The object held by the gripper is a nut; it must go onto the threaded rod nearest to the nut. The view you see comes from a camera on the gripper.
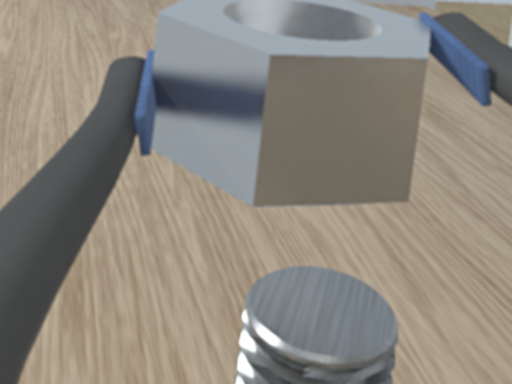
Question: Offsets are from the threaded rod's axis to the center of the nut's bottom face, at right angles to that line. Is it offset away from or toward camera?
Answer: Away
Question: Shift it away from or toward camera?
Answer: Toward
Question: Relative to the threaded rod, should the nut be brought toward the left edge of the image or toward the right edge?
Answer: It should be brought toward the right edge.
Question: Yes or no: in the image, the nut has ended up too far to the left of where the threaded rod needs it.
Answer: Yes
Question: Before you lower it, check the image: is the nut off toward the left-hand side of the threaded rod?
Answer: Yes
